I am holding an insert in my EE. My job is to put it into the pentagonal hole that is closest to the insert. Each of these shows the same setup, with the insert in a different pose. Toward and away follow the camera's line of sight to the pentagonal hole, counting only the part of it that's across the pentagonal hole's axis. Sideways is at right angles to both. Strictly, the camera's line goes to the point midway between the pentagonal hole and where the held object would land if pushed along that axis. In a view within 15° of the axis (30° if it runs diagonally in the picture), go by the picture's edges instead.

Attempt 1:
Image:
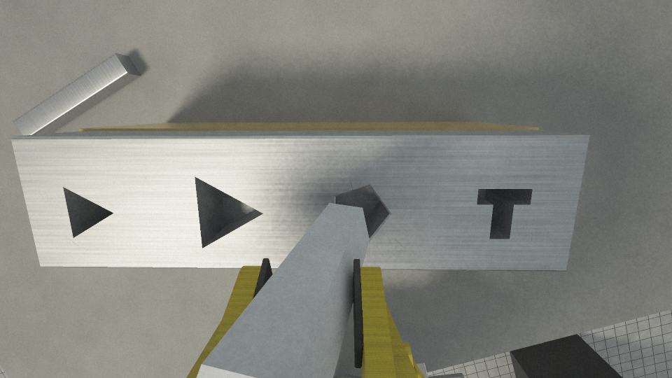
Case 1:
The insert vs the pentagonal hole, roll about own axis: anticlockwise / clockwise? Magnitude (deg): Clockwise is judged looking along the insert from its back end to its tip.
clockwise, 23.5°
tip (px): (343, 227)

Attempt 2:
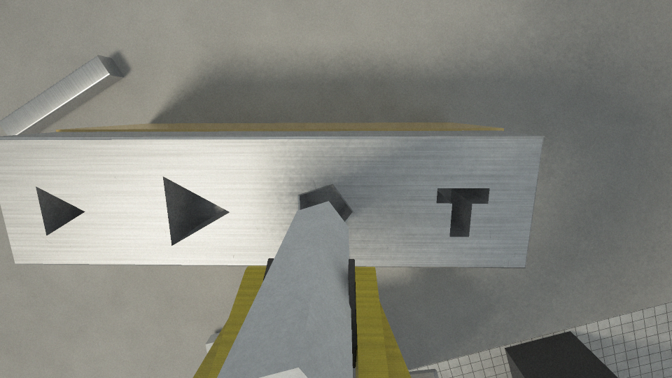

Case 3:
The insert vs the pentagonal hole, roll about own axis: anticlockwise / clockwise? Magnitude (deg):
0.0°
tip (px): (320, 226)

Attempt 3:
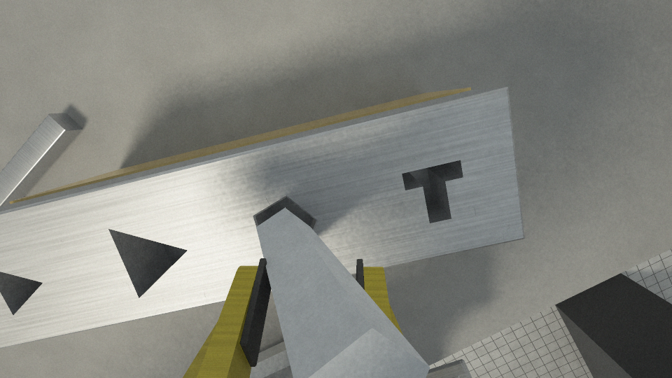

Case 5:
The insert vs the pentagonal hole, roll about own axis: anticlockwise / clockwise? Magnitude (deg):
clockwise, 0.9°
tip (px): (283, 235)

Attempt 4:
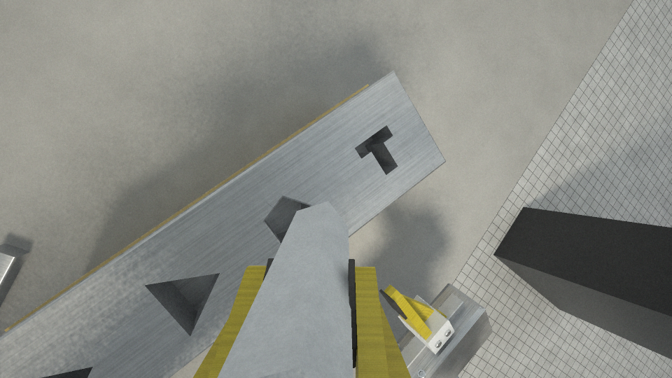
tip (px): (320, 226)

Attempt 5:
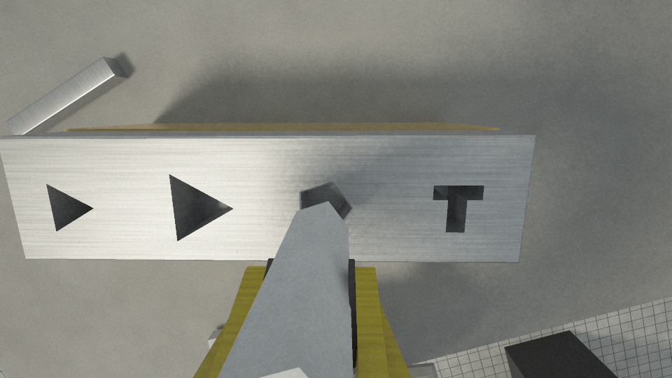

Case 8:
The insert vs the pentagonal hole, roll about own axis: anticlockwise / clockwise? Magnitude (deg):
0.0°
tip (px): (320, 226)

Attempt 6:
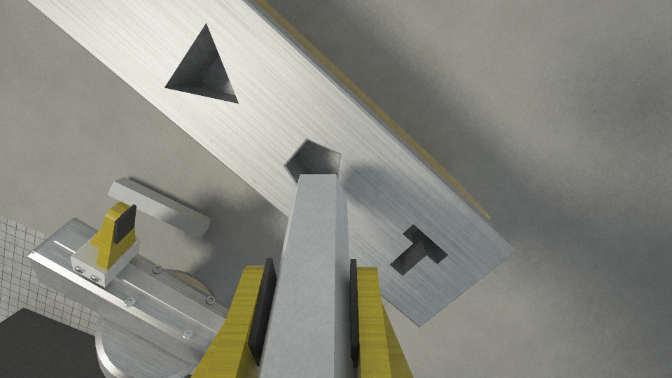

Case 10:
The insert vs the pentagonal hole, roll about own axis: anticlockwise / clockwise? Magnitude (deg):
anticlockwise, 23.4°
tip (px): (319, 194)

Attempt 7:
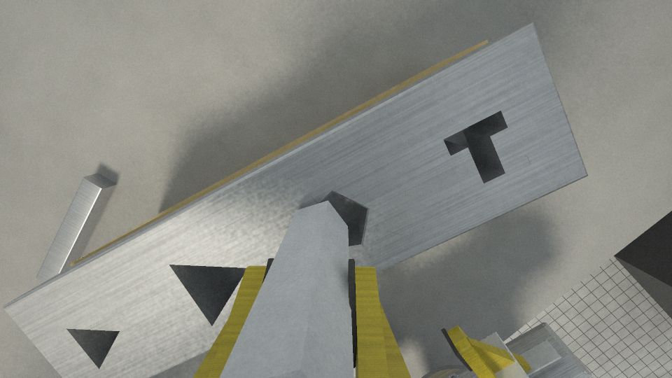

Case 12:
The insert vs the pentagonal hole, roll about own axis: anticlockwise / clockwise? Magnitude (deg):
clockwise, 27.6°
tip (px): (319, 226)

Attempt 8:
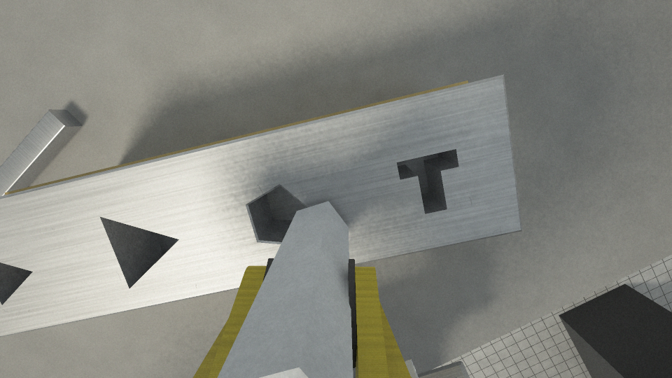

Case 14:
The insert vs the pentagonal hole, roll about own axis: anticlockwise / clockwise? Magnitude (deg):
clockwise, 13.0°
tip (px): (320, 226)
